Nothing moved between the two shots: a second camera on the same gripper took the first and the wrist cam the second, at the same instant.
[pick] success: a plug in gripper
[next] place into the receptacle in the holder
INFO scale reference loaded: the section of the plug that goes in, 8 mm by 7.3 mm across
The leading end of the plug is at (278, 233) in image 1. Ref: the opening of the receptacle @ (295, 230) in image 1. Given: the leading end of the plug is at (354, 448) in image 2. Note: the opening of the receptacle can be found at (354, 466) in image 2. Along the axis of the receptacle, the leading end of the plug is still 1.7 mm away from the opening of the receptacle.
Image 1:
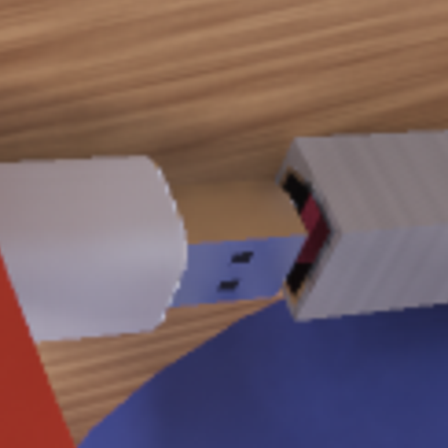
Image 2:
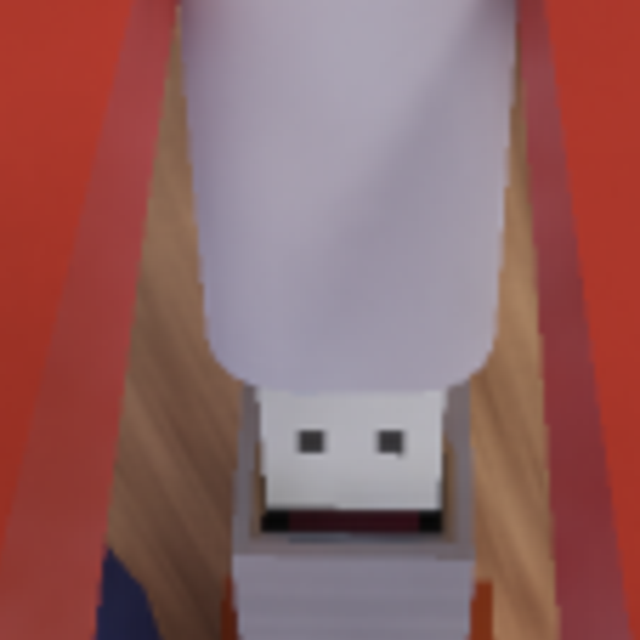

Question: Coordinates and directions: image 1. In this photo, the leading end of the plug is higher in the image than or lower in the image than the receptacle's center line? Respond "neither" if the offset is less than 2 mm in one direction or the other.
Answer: neither

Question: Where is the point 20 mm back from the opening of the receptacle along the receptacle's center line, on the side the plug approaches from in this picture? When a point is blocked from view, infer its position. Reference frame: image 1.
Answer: (81, 246)

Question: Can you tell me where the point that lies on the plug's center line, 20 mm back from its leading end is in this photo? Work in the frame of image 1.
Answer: (61, 249)

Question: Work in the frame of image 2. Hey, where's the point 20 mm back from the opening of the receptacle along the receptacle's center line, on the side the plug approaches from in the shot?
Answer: (353, 192)

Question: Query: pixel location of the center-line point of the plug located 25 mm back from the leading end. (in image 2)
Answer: (350, 77)

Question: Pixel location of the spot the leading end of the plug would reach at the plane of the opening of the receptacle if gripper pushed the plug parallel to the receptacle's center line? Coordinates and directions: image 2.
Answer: (354, 468)

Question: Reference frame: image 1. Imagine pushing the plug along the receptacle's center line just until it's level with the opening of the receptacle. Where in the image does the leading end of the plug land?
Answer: (295, 231)

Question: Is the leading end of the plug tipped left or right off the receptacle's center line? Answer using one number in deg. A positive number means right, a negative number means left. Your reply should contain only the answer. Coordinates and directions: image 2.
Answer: 0
